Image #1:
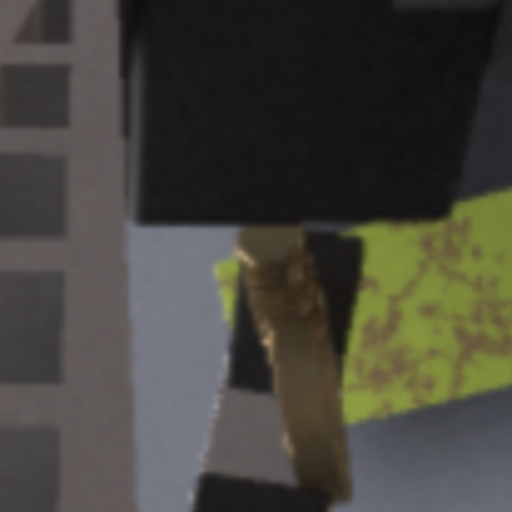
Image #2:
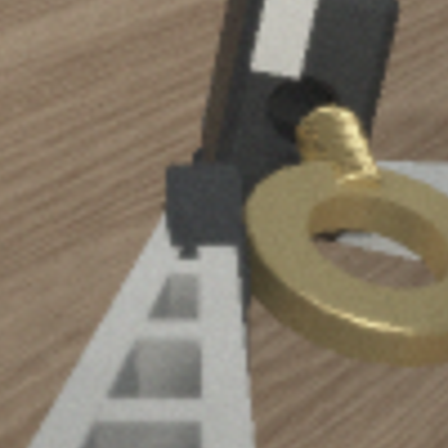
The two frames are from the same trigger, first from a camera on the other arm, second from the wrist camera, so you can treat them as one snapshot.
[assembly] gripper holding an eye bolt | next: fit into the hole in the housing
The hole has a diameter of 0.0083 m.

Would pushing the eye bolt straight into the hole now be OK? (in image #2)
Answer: No. Swing the eye bolt's back end 3.1° left and 18.3° closer to the camera, pivoting on its tip. Move the eye bolt 2.3 mm left. Then push it straight in.
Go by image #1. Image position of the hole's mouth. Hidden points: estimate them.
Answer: [285, 167]
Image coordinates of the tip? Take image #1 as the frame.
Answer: [269, 236]
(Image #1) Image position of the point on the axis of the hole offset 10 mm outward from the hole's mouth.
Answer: [278, 225]
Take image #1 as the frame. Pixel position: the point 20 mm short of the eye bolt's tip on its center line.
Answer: [303, 360]
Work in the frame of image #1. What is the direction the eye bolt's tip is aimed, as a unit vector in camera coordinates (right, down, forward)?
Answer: [-0.26, -0.83, -0.50]
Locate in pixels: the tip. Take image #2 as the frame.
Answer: [328, 132]
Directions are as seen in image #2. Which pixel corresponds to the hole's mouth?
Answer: [304, 115]
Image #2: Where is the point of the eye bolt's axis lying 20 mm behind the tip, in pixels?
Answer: [365, 235]
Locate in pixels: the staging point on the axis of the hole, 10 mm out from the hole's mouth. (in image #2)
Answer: [309, 140]
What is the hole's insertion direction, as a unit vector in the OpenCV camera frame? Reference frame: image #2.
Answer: [0.01, -0.32, 0.95]
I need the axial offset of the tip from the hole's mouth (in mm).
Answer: 9.3
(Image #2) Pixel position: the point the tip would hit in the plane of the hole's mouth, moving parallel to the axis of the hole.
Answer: [321, 109]
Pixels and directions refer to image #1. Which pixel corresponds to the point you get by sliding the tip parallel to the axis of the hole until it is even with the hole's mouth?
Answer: [275, 182]
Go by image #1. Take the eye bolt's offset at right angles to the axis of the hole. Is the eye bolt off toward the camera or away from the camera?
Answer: toward the camera
